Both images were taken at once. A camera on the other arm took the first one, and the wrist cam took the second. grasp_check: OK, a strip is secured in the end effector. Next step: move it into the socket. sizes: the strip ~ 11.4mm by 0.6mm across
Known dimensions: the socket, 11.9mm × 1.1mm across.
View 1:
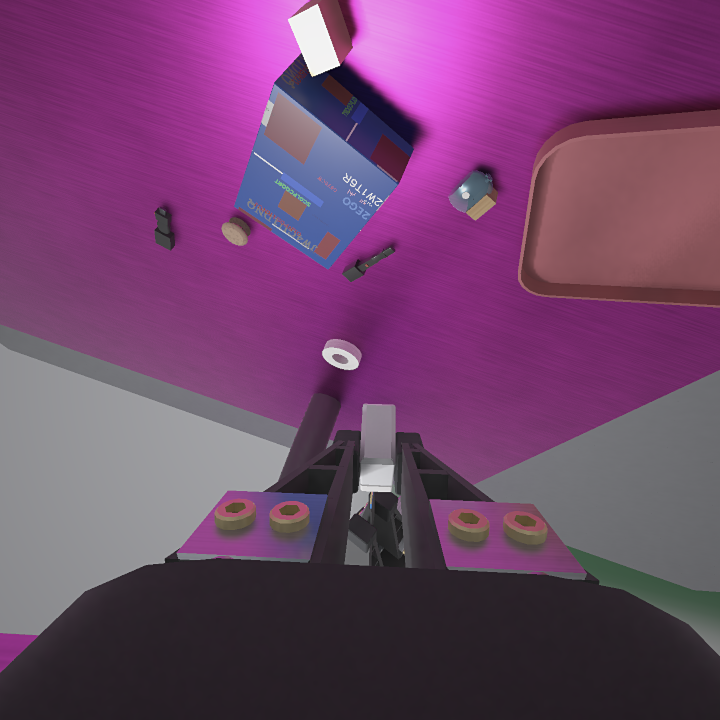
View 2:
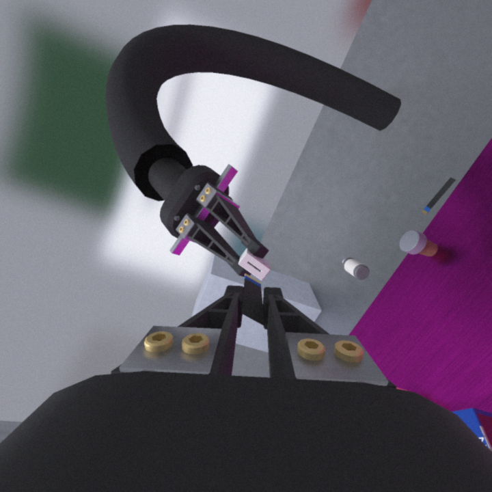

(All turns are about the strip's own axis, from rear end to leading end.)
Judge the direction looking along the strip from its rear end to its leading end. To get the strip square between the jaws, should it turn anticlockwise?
yes
